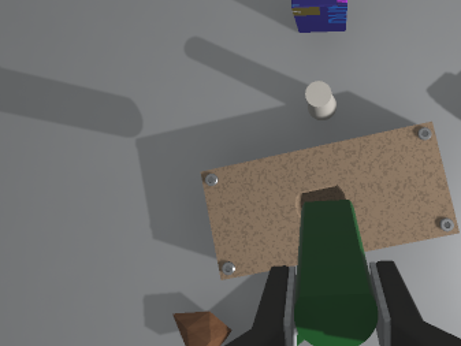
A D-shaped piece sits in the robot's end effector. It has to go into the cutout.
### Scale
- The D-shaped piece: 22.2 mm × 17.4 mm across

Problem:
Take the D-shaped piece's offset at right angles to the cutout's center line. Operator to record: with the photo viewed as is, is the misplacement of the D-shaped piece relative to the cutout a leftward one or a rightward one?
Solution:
Rightward
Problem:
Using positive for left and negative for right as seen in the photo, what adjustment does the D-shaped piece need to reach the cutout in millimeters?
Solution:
+4.7 mm
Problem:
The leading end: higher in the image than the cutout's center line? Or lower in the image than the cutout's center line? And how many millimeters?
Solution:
Higher, 1.1 mm
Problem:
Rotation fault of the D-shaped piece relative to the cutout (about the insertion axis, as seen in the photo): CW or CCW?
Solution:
CW
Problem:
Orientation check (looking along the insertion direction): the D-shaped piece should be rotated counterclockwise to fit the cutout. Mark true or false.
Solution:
True
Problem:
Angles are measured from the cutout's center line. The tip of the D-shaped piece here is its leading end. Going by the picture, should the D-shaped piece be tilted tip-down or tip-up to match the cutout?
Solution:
tip-down
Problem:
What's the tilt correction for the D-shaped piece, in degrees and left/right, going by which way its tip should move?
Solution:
3° right
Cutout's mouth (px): (320, 204)
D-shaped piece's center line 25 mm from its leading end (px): (330, 247)
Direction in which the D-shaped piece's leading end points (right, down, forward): [0.02, -0.23, 0.97]
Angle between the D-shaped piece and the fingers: 0°
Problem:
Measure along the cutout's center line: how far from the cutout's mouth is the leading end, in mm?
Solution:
Hard to tell when looking along the axis: roughly 40 to 61 mm. A look from the side would help.
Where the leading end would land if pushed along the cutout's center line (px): (329, 202)
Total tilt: 18°
